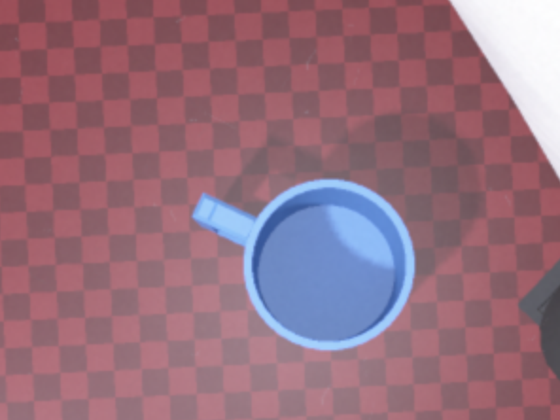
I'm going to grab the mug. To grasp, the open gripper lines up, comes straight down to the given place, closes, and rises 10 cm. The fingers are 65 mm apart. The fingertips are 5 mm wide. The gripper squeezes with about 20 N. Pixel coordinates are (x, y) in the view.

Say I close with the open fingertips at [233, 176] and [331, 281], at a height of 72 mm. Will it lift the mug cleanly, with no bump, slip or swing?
Yes
